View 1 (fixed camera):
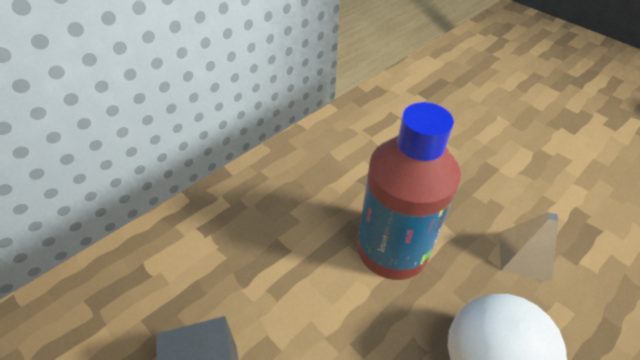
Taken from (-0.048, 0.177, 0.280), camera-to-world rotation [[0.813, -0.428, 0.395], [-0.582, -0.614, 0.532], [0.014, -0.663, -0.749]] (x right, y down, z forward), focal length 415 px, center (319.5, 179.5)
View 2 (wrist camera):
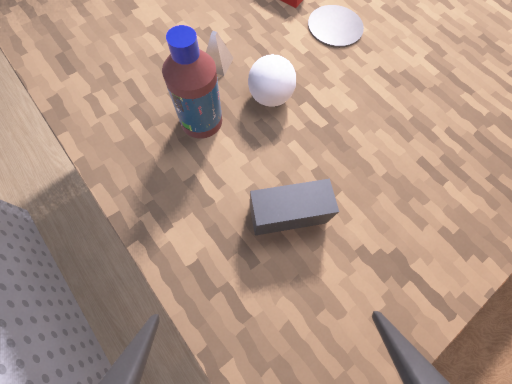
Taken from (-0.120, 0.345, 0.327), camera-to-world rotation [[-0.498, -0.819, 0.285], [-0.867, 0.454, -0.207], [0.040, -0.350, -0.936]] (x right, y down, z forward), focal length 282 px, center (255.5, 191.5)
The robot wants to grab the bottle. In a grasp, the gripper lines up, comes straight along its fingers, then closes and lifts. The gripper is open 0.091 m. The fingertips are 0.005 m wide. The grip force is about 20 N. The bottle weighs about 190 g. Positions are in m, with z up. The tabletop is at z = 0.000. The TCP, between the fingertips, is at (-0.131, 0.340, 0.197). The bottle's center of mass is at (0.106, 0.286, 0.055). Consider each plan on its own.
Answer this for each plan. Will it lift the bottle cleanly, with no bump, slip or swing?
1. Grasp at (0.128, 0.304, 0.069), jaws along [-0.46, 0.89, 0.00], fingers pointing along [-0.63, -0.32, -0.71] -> No
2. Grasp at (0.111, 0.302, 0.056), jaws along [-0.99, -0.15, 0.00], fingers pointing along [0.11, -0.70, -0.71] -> No
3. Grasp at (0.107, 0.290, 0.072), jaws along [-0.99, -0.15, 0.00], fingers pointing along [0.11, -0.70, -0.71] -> Yes
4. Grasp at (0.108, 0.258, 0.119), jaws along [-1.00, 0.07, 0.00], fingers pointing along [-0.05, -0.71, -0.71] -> No
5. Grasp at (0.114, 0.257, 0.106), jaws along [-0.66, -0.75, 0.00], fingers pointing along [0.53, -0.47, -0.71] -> Yes
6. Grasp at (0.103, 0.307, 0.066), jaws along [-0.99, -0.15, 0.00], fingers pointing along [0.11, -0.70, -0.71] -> No
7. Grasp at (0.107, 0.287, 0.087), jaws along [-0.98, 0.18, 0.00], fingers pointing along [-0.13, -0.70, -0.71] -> Yes
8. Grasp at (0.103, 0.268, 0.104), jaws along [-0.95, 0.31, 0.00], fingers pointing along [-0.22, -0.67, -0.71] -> Yes
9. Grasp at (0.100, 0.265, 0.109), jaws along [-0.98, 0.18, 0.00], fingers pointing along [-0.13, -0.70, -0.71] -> Yes
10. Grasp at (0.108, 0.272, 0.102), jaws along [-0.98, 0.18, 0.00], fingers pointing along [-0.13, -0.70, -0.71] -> Yes
